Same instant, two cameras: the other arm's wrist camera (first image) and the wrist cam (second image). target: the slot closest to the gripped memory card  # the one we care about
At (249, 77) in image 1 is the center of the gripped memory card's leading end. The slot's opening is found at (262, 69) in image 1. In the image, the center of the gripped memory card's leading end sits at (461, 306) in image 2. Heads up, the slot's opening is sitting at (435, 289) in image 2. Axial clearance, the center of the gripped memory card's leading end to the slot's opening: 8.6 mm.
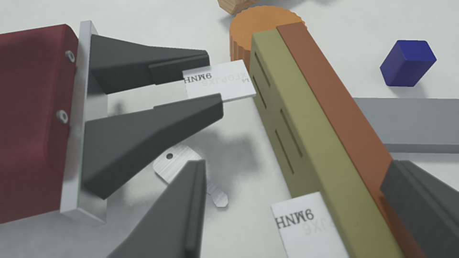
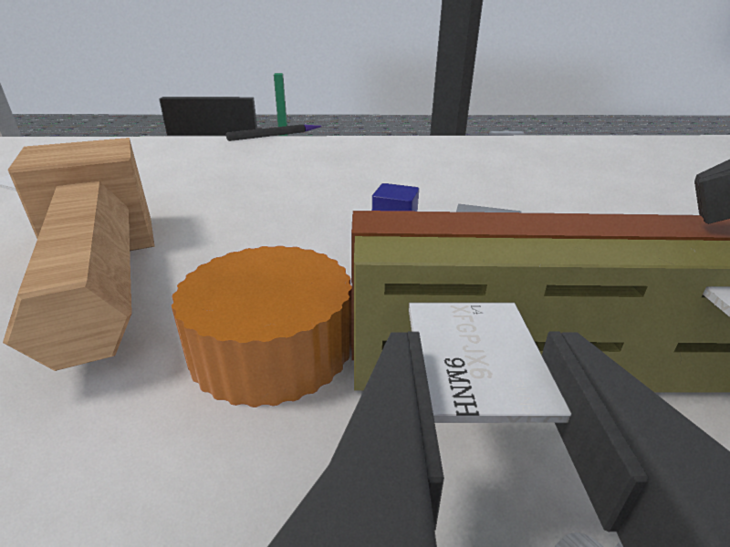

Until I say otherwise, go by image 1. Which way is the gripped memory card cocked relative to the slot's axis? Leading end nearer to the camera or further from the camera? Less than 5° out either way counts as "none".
none
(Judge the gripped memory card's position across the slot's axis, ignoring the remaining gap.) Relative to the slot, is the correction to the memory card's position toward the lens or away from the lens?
Away from the lens
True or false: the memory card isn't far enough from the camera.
True
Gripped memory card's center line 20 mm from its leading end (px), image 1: (210, 84)
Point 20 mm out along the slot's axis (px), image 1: (224, 76)
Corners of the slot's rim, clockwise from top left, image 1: (255, 50), (270, 84), (269, 88), (254, 55)
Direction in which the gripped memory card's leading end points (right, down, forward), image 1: [0.97, -0.22, 0.13]
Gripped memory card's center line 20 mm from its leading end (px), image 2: (481, 368)
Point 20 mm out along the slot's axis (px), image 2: (449, 342)
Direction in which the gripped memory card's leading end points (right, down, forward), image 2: [-0.01, -0.52, 0.86]
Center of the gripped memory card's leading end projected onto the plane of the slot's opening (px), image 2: (454, 286)
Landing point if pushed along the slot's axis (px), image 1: (265, 73)
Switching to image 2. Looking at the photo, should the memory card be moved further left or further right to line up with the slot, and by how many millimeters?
Further left, 5 mm
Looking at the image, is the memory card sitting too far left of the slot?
No
